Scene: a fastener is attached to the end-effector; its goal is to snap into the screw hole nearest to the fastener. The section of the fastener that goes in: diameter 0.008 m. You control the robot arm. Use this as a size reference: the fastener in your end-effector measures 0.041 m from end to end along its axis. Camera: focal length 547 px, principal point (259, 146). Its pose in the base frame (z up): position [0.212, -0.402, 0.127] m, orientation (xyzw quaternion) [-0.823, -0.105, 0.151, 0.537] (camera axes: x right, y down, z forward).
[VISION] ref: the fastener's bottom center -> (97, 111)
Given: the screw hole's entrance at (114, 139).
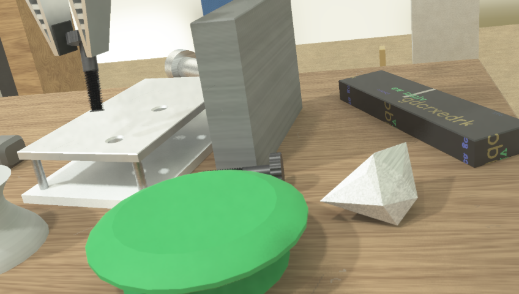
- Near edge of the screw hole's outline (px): (115, 141)
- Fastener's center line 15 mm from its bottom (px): (92, 82)
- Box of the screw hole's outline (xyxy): [107, 136, 122, 142]
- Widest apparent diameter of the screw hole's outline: 16 px
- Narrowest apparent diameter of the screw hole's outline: 5 px
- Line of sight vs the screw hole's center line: 71 deg
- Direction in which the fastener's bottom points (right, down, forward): [0.13, 0.99, 0.07]
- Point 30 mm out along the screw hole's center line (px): (101, 85)
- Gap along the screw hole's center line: 17.7 mm
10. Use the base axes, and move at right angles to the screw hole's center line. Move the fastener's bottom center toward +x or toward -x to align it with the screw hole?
+x
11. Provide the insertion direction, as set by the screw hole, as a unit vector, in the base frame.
[0.00, 0.00, -1.00]
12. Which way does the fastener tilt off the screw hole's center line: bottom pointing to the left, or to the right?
Left
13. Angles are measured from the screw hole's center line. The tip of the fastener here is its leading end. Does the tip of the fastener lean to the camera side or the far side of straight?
It leans to the camera side, by 17°.
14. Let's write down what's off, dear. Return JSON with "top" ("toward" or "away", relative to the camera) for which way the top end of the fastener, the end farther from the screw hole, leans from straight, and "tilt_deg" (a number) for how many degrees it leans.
{"top": "away", "tilt_deg": 17}
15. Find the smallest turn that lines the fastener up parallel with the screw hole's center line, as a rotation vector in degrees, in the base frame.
[17, 6, 0]
